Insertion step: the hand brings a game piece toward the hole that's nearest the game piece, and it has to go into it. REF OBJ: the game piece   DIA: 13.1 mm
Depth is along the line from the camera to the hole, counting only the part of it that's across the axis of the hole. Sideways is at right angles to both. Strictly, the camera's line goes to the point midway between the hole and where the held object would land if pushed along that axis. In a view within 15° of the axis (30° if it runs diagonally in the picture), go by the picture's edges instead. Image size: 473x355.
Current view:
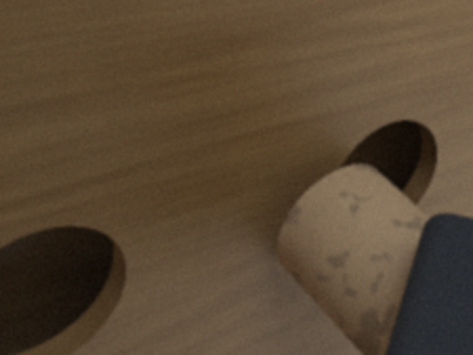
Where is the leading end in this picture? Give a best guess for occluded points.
[329, 215]
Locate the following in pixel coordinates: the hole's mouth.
[387, 177]
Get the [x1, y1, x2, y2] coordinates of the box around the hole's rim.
[331, 120, 437, 235]
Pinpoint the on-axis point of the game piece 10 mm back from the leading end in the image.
[386, 272]
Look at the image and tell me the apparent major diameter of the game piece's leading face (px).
123 px
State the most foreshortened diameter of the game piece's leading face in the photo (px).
65 px
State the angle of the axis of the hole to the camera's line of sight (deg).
46.7°
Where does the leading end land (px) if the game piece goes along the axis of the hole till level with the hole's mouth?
[324, 210]
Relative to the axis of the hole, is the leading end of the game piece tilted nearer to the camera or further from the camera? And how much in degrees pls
nearer, 8.8°
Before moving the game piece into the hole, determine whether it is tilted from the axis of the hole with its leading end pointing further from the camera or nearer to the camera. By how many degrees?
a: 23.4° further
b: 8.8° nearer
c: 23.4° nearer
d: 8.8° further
b
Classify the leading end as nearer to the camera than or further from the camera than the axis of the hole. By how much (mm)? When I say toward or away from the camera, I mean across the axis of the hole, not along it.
nearer, 4.0 mm
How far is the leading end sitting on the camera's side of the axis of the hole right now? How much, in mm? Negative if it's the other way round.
4.0
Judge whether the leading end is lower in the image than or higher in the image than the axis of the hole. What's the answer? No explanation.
lower
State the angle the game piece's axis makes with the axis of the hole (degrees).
8.9°
